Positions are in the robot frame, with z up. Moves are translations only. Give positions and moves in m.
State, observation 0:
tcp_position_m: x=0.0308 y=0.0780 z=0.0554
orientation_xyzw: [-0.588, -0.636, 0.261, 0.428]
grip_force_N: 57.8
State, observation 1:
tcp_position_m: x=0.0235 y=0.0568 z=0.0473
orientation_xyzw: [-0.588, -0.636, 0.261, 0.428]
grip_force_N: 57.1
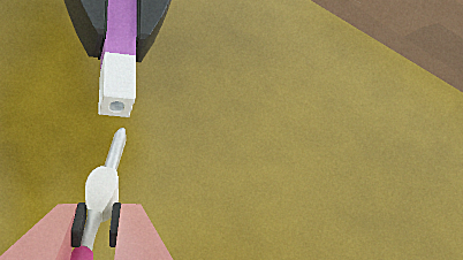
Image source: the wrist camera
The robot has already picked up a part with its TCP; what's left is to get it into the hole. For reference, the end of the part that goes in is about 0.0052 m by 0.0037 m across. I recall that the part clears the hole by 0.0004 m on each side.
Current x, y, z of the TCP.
x=0.0235 y=0.0568 z=0.0473
